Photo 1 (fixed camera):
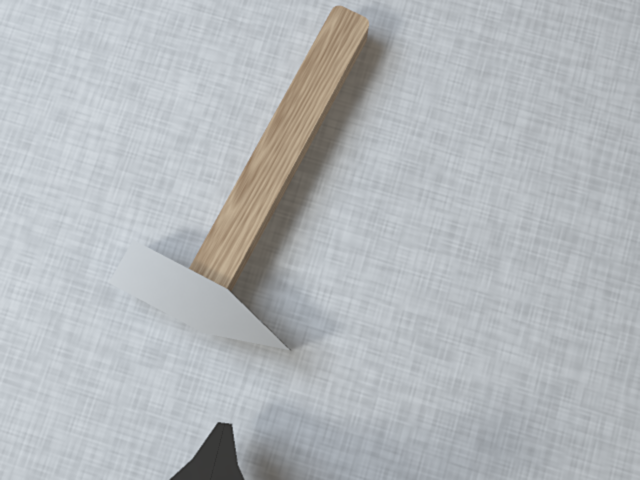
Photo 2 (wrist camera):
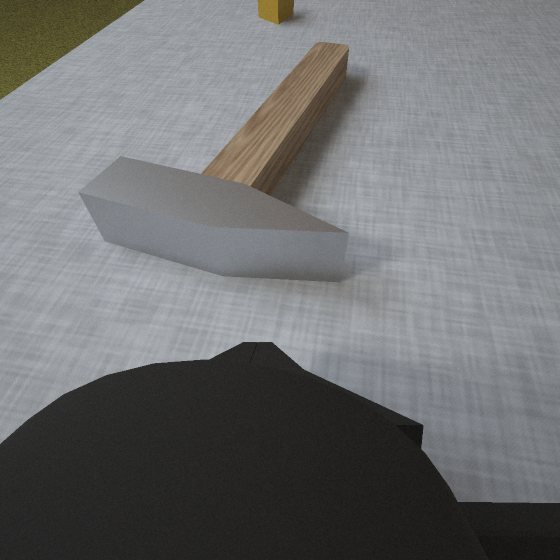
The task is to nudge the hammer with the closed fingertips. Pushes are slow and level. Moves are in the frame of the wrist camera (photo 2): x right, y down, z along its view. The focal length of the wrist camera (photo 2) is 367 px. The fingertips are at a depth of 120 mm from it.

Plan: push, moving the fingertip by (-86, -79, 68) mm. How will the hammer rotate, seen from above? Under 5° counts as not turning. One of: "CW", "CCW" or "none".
CW

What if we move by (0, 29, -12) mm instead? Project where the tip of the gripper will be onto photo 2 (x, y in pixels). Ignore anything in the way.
(256, 470)

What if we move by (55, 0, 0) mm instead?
(426, 361)

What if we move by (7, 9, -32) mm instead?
(277, 430)

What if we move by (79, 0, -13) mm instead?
(528, 371)
